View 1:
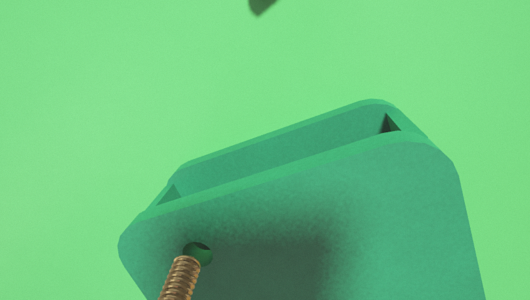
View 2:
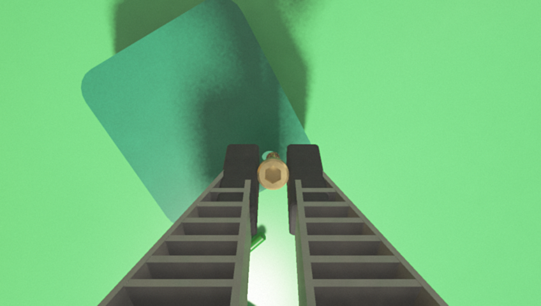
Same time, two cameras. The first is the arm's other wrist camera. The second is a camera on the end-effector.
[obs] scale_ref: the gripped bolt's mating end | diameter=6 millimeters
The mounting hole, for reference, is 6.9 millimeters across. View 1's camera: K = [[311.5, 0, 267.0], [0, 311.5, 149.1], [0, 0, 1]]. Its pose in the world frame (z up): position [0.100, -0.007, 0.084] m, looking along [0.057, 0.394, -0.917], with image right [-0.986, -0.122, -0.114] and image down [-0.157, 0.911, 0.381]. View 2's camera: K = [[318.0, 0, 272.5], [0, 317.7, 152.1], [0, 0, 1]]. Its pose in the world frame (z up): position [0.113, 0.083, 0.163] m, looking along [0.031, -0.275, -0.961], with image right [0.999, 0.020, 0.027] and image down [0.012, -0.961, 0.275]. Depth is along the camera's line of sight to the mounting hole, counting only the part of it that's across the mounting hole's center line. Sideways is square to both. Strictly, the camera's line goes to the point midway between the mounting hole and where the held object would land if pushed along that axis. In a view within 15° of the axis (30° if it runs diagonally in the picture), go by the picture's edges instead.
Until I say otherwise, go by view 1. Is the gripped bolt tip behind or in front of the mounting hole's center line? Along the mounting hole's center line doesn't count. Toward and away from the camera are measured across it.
Behind
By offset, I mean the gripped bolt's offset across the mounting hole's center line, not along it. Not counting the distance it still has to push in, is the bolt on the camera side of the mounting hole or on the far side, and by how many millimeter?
On the far side, 1.1 mm.
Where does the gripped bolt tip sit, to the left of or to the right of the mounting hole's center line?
Left
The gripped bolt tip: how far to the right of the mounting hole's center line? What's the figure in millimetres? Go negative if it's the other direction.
-1.1
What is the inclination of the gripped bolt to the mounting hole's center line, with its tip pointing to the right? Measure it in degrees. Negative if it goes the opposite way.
-5
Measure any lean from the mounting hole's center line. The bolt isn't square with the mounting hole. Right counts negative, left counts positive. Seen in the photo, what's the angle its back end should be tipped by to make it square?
5°
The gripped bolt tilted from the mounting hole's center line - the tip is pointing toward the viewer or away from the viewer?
Toward
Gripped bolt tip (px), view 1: (187, 263)
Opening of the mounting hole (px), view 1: (197, 254)
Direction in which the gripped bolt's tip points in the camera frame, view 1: [0.10, -0.55, 0.83]
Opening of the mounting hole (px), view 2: (269, 158)
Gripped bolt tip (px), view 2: (273, 158)
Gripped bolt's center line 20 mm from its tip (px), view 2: (273, 164)
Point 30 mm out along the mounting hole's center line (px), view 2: (271, 184)
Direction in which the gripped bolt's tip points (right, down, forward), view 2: [0.00, -0.09, 1.00]
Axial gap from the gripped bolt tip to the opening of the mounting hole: 2.2 mm
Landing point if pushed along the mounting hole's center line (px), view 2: (272, 157)
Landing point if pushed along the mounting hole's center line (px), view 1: (191, 256)
